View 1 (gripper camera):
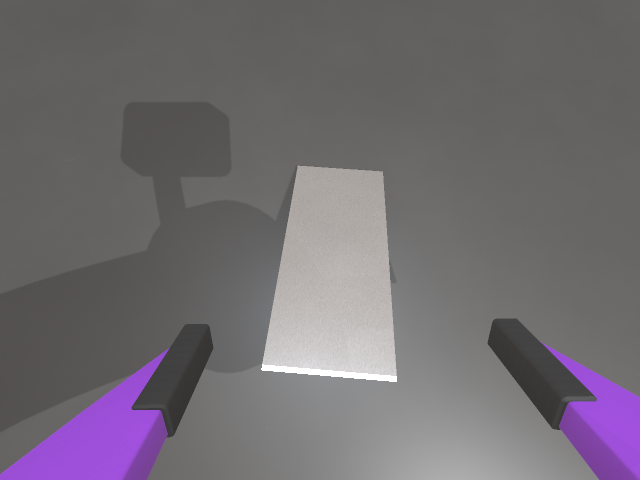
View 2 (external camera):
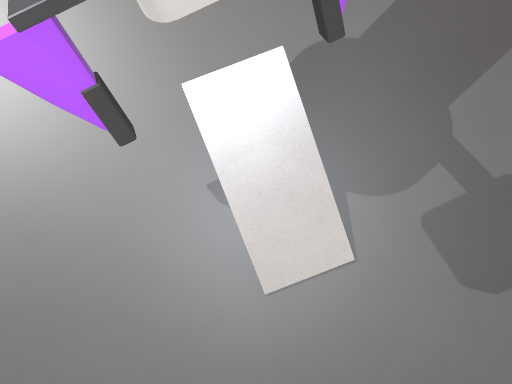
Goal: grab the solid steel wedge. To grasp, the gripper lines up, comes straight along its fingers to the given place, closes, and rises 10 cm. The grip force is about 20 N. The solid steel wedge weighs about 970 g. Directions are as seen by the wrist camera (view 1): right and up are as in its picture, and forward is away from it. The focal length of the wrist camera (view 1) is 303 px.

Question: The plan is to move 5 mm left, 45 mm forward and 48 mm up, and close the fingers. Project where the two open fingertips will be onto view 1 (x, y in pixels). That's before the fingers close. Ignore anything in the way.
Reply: (235, 204) and (426, 201)

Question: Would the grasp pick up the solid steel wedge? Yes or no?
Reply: No
